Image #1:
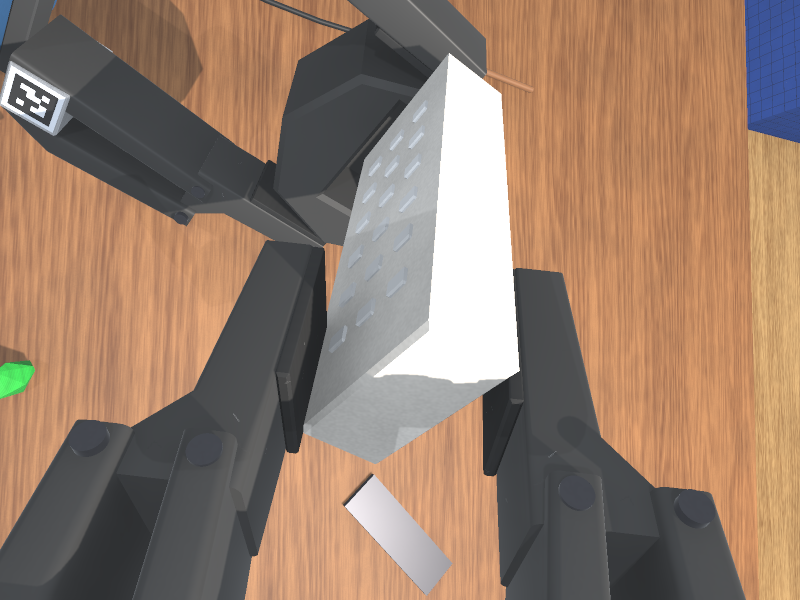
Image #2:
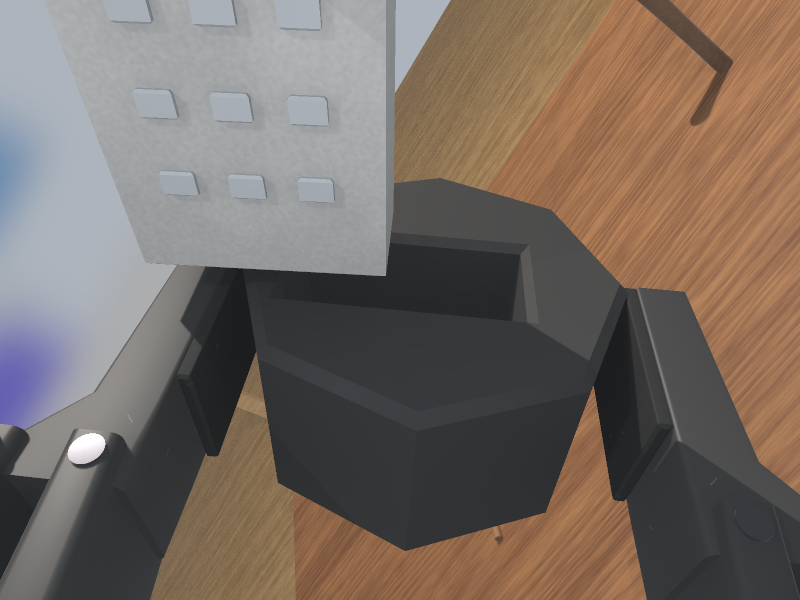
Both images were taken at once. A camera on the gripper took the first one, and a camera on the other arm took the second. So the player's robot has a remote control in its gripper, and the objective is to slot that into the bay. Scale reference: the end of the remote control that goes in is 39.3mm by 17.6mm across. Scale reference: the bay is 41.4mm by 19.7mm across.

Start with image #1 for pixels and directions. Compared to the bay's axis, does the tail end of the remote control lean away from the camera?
no

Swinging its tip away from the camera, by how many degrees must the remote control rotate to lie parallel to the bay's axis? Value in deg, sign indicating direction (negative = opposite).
-4

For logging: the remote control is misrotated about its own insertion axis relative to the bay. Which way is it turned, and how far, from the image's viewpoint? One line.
counterclockwise 2 degrees

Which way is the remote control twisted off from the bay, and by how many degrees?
Counterclockwise, 2°

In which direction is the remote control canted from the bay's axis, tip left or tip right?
right

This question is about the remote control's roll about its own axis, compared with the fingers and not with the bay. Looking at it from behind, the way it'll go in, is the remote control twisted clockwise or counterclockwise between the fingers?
clockwise

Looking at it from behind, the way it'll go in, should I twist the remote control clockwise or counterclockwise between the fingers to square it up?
counterclockwise

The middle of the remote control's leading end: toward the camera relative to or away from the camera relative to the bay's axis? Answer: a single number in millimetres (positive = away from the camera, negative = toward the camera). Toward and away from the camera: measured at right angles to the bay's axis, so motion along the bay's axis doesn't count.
-19.4
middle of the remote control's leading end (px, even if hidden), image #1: [429, 126]
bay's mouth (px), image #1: [384, 171]
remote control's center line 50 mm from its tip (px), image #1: [416, 241]
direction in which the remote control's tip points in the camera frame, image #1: [0.09, -0.71, 0.70]
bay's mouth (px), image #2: [408, 269]
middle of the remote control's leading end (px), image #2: [277, 239]
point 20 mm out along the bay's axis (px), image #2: [415, 167]
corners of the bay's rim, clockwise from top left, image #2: [306, 229], [521, 248], [529, 316], [280, 293]
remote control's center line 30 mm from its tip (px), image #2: [248, 69]
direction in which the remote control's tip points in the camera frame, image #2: [-0.02, 0.70, 0.71]
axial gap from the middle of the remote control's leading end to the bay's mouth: 4.8 mm
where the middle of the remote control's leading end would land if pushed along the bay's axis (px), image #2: [279, 262]
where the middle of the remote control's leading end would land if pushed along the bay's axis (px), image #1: [429, 117]

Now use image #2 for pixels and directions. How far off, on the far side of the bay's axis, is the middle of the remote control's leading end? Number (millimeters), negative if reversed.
2.9

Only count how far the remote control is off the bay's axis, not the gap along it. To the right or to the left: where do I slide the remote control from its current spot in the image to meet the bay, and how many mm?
To the right, 22.9 mm

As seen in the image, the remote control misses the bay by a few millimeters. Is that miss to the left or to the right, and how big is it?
To the left, 22.9 mm
